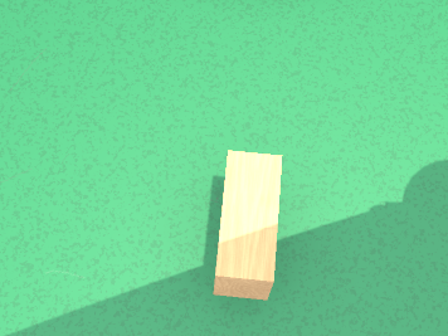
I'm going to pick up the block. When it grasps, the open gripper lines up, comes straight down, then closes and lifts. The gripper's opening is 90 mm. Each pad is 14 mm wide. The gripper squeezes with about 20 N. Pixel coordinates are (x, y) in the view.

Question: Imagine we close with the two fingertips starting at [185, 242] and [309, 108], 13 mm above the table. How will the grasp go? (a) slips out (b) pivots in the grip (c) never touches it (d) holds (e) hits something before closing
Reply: a
